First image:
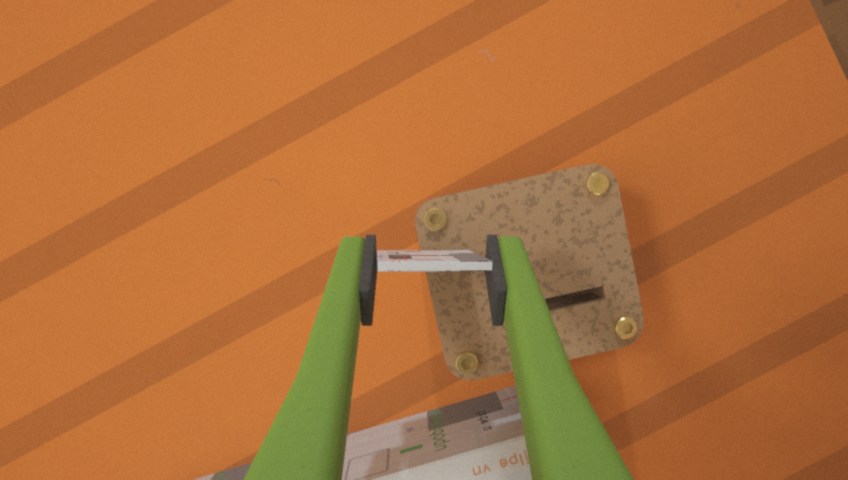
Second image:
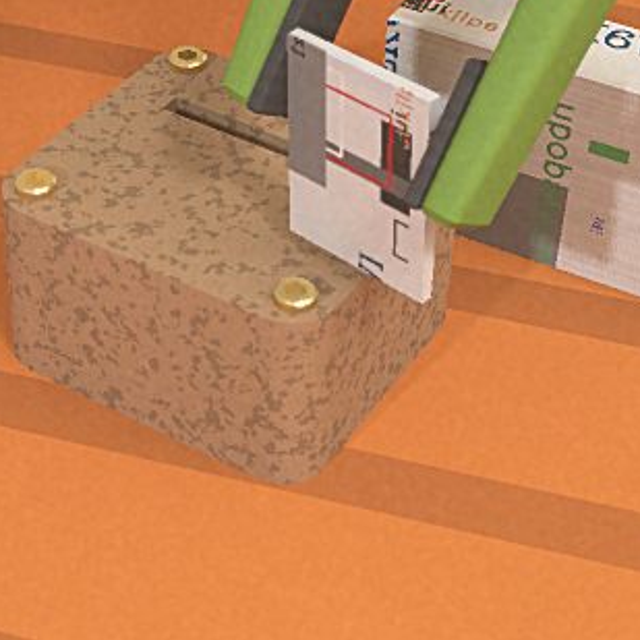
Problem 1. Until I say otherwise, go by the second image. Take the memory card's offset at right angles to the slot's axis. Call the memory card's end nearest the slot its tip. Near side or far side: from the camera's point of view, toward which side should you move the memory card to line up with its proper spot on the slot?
Far side
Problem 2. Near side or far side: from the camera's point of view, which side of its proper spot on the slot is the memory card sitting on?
Near side
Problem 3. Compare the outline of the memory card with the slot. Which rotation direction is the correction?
Counterclockwise
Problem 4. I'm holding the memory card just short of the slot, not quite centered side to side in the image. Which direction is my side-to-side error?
Rightward.
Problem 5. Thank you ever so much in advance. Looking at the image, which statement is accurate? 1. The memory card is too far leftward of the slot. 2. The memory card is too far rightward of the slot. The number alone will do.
2
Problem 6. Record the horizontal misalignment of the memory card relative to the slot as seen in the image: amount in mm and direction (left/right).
18.2 mm right
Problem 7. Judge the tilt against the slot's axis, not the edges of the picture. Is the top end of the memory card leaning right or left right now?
Left
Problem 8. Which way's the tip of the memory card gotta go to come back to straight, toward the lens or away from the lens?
Away
